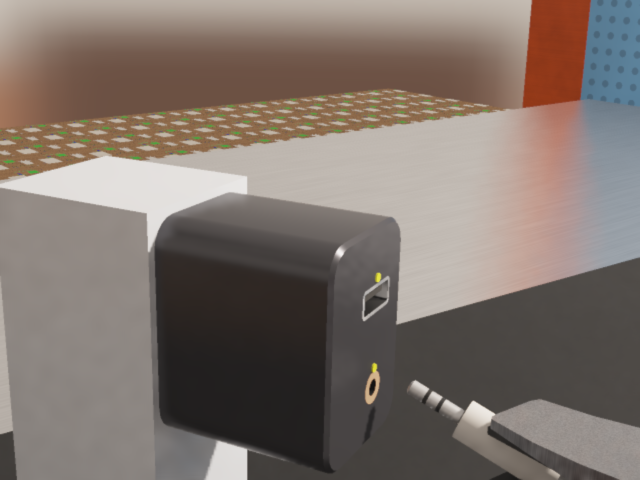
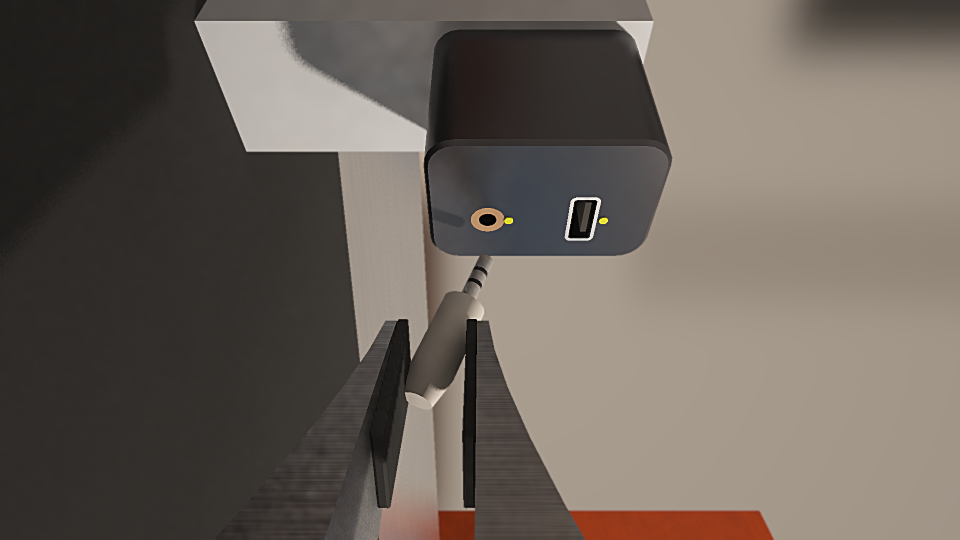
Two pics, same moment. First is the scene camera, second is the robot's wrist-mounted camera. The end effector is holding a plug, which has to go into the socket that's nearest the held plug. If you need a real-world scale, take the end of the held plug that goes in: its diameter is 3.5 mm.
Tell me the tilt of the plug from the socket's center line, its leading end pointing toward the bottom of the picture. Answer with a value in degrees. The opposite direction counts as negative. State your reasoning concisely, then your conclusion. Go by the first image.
Leading end at (409, 385)
30 mm back along its center line: (526, 458)
If it were straight, that would be at (539, 416)
The difference has a component of 43.5 px toward the bottom of the picture
At about 4.65 px/mm, that's 43.5 / 4.65 = 9.4 mm
Its back end leans asin(9.4 / 30) = 18° that way, so its leading end points toward the top of the picture
Answer: -18
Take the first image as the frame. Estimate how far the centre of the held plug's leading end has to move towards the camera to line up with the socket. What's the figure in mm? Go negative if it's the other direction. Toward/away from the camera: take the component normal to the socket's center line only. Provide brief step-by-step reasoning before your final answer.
The first image: leading end at (409, 385), socket at (372, 387)
The second image: leading end at (487, 258), socket at (487, 219)
Let g be the gap along the axis, d the offset away from the first image's camera, and s the offset downward in the first image
s ≈ -2.3 mm
In the first image it looks 8.2 mm out along the axis: 0.94 g + 0.35 d = 8.2
In the second image it looks -0.2 mm across the axis (right is positive): -0.48 d - 0.88 s = -0.2
Solving: g = 7.0 mm, d = 4.6 mm
Answer: 4.6
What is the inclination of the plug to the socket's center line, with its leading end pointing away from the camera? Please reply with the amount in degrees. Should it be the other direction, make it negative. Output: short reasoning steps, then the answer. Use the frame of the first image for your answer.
If it were straight, the plug would be seen about 71° from end-on
It's seen about 83° from end-on
Its back end leans 83 - 71 = 12° further from the camera, so its leading end points nearer to the camera
Answer: -12
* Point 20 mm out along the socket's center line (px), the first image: (455, 407)
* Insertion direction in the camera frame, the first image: [-0.89, -0.15, 0.43]
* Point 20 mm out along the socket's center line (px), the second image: (488, 289)
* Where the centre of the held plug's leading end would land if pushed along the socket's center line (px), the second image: (486, 235)
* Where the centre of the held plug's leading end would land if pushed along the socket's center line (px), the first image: (381, 379)
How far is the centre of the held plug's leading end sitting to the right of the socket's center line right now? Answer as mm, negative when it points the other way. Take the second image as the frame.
-0.2
